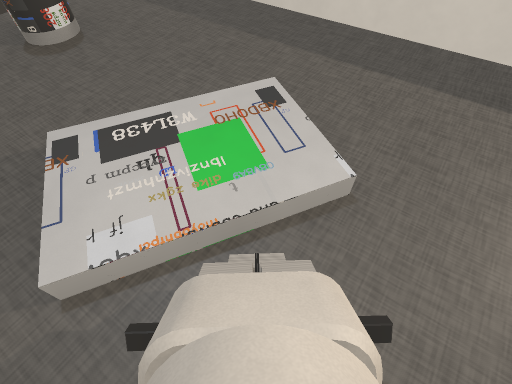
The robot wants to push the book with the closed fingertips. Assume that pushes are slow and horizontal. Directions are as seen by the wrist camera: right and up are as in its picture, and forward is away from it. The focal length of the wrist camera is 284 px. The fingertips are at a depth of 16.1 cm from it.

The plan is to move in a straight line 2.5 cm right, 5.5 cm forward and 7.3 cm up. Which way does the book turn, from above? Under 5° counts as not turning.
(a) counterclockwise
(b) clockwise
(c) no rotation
a

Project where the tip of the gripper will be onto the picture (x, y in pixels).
[290, 156]

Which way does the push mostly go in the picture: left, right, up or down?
up
